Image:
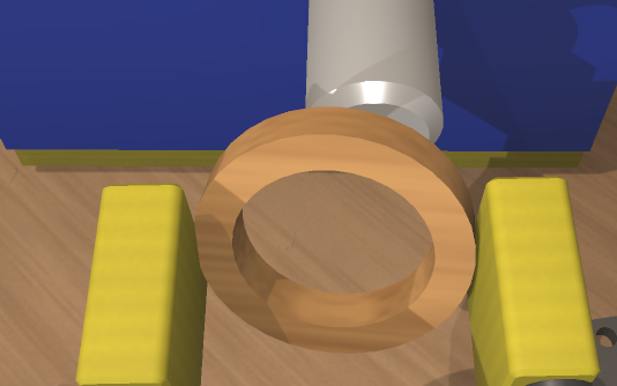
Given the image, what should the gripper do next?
Tilt the grasped object's back end 6 degrees to the right and 21 degrees away from the viewer, pivoting on its leading end. Shift the grasped object 5 mm to the right and 7 mm away from the viewer. Then slide it straight on.
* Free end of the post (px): [374, 137]
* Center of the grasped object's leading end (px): [338, 221]
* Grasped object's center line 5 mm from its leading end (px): [333, 249]
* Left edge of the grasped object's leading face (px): [206, 214]
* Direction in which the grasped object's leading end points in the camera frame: [0.11, -0.56, 0.82]
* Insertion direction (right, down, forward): [0.01, -0.82, 0.58]
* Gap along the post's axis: 18 mm
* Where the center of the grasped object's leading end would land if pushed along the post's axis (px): [338, 104]
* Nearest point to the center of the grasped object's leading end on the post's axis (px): [377, 251]
